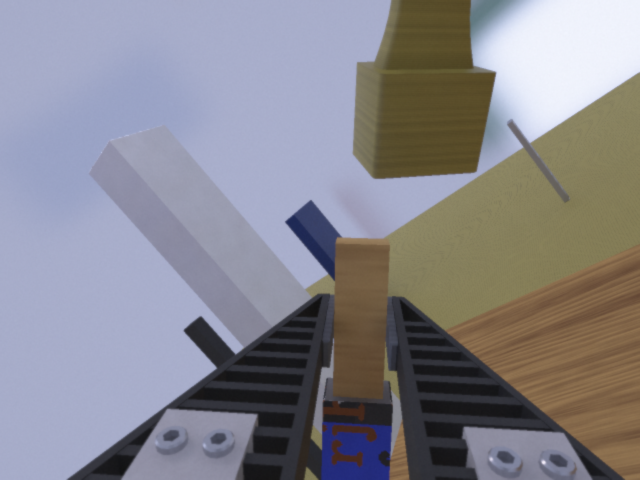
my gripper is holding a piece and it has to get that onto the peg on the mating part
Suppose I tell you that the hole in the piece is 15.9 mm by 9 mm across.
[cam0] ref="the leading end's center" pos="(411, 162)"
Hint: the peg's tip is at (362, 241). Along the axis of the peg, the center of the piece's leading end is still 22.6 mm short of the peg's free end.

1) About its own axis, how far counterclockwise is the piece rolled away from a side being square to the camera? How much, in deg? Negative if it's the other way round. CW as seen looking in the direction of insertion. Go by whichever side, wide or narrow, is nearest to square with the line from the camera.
24
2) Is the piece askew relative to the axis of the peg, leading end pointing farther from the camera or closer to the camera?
farther
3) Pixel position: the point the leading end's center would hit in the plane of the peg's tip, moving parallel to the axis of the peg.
(406, 253)
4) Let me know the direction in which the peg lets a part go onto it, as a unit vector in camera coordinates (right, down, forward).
[-0.01, 0.98, 0.22]
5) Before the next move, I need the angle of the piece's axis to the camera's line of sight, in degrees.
71 degrees
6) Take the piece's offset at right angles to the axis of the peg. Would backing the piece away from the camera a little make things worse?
No
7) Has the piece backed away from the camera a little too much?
No
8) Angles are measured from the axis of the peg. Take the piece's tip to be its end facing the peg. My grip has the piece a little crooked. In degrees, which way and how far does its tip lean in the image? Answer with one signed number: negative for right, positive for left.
2°
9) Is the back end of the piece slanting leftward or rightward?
It slants rightward.
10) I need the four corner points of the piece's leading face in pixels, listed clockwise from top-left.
(351, 153), (443, 148), (478, 173), (373, 180)
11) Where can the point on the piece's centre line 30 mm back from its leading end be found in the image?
(428, 23)
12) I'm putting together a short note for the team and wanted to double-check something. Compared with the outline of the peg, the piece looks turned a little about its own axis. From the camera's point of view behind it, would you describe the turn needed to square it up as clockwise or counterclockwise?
Clockwise
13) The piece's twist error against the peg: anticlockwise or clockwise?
The twist error is anticlockwise.
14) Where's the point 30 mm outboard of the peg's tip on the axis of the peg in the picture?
(366, 132)
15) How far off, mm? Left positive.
-11.9 mm
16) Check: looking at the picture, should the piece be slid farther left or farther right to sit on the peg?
Farther left
